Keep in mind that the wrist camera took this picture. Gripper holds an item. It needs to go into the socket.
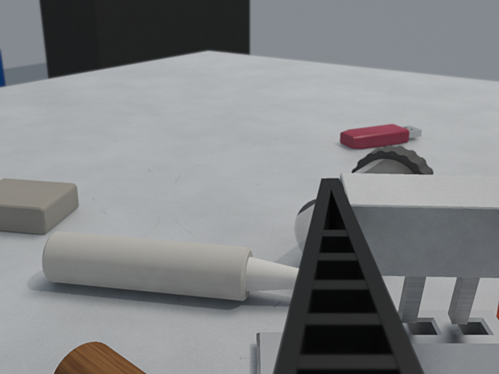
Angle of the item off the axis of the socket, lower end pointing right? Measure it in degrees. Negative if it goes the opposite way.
-4
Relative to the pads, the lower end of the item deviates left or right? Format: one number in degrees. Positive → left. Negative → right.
1
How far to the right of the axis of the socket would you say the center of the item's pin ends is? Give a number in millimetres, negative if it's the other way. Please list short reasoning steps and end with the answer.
Lower end at [406, 317], socket at [422, 326]
Gap along the axis ≈ 2.4 mm
Pushed straight in, it lands at [405, 326]
Its miss has a component of 16.6 px left
Scale that way ≈ 4.38 px/mm
Offset = 16.6 / 4.38 = 3.8 mm
Final answer: -3.8
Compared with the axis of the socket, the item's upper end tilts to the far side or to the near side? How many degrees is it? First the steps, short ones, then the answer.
If it were straight, the item would be seen about 59° from end-on
It's seen about 49° from end-on
Its upper end leans 59 - 49 = 10° to the near side, so its lower end points to the far side
Final answer: 10° to the near side
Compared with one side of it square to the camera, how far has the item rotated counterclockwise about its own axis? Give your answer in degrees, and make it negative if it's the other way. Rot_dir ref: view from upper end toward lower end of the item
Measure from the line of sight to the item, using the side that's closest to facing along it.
20
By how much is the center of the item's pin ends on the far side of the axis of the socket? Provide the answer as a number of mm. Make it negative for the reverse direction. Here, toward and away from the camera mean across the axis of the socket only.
-1.3
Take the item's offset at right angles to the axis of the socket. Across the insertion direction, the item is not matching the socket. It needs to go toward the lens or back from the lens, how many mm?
Back from the lens, 1.3 mm.
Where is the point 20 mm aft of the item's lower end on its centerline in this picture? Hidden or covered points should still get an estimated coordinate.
[421, 250]
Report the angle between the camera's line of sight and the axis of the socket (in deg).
58
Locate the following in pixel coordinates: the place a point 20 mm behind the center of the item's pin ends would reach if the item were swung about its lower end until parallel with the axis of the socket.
[414, 241]
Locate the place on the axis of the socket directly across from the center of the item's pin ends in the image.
[423, 317]
